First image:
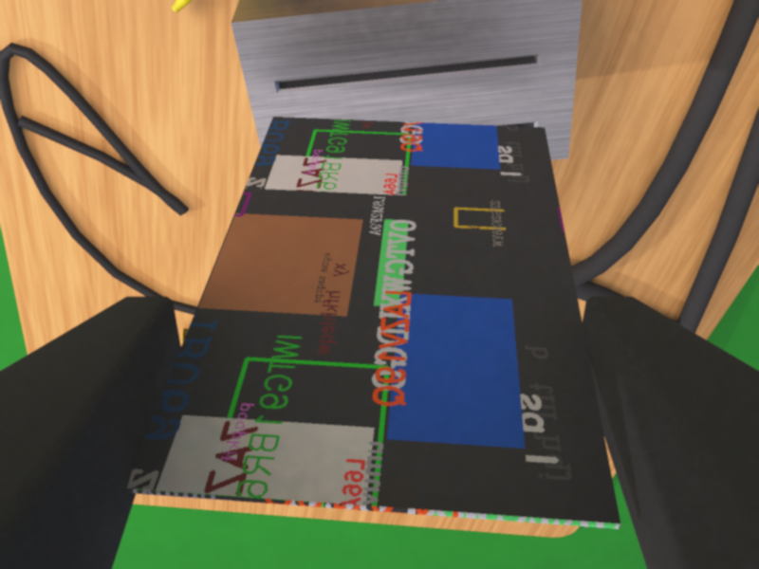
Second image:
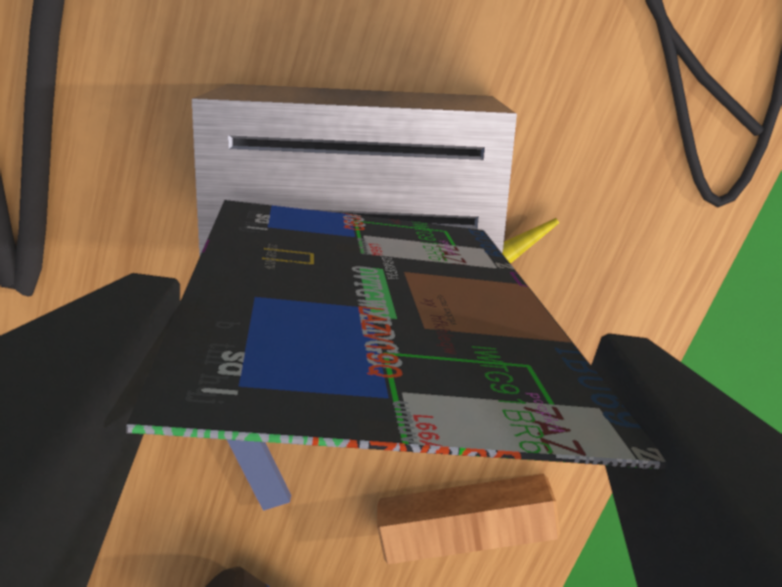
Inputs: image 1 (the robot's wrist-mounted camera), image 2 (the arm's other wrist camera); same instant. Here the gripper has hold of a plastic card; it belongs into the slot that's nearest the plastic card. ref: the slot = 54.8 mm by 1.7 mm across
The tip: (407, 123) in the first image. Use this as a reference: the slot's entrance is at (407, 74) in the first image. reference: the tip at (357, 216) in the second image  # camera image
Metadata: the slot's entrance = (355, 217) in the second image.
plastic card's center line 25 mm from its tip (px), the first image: (400, 193)
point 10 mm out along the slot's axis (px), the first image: (409, 95)
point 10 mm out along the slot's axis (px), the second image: (353, 229)
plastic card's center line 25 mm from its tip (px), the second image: (366, 254)
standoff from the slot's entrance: 14.1 mm
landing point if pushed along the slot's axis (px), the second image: (359, 200)
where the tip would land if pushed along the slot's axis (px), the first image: (404, 91)
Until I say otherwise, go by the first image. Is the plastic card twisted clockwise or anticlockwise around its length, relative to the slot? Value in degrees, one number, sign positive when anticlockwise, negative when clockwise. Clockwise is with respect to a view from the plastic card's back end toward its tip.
-6
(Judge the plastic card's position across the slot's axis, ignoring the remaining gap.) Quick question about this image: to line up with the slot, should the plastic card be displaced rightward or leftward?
It should be displaced rightward.
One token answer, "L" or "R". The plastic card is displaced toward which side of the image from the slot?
L
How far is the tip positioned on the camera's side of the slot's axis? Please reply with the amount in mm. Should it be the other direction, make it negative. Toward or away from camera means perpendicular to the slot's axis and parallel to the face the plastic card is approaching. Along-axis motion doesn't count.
-3.9
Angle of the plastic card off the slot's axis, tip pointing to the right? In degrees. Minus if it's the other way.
6
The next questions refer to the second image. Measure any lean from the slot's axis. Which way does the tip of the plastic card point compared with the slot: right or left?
Left
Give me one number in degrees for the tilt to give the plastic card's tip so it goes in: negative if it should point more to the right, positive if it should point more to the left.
-6°
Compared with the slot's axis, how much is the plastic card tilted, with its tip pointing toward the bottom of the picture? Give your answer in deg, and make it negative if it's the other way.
-1
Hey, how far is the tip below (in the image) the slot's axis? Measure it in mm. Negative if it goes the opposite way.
-3.8
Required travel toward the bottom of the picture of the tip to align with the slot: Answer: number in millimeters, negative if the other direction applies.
3.8
